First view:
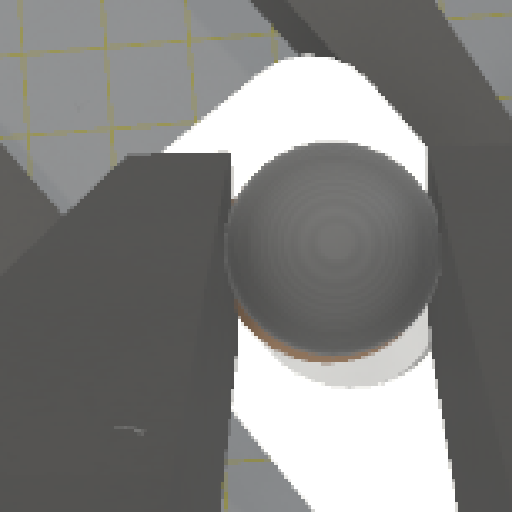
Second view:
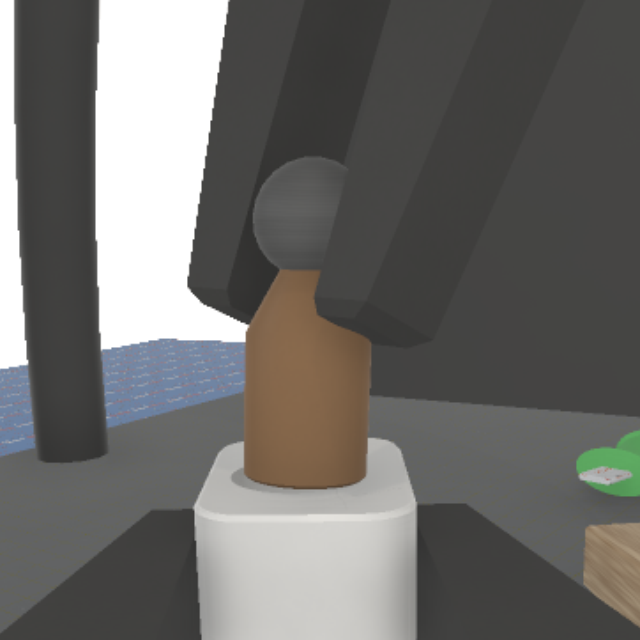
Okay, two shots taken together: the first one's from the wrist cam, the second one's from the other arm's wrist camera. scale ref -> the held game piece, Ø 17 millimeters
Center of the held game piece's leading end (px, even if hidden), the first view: [319, 263]
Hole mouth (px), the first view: [348, 280]
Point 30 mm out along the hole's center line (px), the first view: [372, 248]
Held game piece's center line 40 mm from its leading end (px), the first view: [335, 245]
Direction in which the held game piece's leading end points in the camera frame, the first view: [0.11, 0.10, 0.99]
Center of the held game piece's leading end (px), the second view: [304, 475]
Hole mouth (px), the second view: [297, 474]
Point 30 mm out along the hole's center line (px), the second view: [291, 258]
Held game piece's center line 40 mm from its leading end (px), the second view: [311, 174]
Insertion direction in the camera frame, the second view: [0.06, 0.96, 0.26]
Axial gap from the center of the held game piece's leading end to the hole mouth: 0.6 mm
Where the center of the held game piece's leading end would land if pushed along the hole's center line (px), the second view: [304, 479]
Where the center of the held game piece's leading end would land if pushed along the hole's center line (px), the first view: [319, 263]
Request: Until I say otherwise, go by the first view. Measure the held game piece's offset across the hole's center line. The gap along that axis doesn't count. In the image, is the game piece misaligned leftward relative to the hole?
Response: Yes
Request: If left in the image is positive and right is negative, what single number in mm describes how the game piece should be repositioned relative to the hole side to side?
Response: -2.5 mm
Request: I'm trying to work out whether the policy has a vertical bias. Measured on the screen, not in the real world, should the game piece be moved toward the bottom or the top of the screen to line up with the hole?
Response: Bottom
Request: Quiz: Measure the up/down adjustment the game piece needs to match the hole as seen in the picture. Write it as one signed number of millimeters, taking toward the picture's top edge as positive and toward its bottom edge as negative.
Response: -1.6 mm
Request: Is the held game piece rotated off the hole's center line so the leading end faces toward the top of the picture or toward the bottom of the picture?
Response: Up
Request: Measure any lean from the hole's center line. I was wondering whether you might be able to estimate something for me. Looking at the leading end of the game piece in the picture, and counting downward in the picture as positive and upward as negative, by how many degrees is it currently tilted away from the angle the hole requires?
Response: -3°
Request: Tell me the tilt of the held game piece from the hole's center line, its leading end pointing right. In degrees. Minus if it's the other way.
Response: 1
